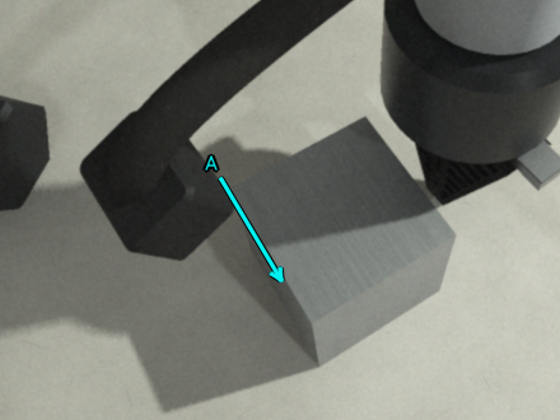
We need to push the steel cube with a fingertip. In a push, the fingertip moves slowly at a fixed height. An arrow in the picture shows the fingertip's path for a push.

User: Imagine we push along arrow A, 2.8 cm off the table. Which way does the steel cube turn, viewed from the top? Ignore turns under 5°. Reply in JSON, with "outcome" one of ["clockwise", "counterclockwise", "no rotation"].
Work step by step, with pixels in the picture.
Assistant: The push goes from [221, 178] to [281, 279].
In the picture, it goes mostly down.
The center of mass is at [342, 242].
The push's line passes left of the center of mass.
Pushing down, left of the center of mass, turns it counterclockwise.
Answer: {"outcome": "counterclockwise"}
